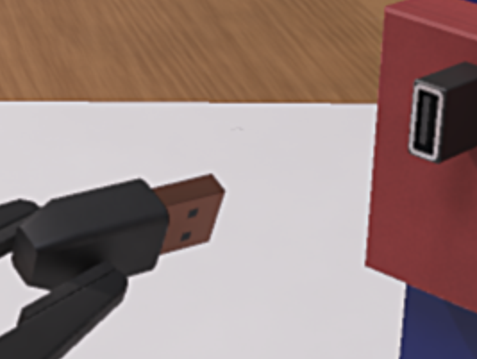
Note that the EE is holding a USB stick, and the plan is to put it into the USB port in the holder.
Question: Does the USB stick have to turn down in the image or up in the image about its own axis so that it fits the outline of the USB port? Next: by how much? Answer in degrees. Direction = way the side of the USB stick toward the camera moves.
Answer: 22 degrees up

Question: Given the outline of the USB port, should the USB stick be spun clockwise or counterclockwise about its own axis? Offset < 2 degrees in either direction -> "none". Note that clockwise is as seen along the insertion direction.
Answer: counterclockwise

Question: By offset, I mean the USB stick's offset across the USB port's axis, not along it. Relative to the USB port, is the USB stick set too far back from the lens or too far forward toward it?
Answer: Too far forward toward the lens, 1.9 mm.

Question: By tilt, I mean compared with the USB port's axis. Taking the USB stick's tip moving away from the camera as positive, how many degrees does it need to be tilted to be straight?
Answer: 11°

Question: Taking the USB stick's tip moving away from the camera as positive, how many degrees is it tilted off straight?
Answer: -11°

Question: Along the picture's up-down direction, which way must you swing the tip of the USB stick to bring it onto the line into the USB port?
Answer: Upward

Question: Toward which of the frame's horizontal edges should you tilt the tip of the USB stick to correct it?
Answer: Toward the top edge
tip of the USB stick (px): (211, 207)
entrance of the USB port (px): (425, 122)
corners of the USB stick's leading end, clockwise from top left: (212, 171), (227, 190), (210, 242), (196, 224)
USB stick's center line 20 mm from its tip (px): (104, 235)
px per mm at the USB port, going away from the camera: 4.0
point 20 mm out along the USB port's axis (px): (361, 148)
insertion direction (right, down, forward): [0.58, -0.36, 0.73]
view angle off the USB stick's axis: 59 degrees
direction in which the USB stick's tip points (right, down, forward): [0.74, -0.28, 0.61]
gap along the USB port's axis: 61.4 mm
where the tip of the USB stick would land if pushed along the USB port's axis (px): (432, 118)
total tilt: 12 degrees
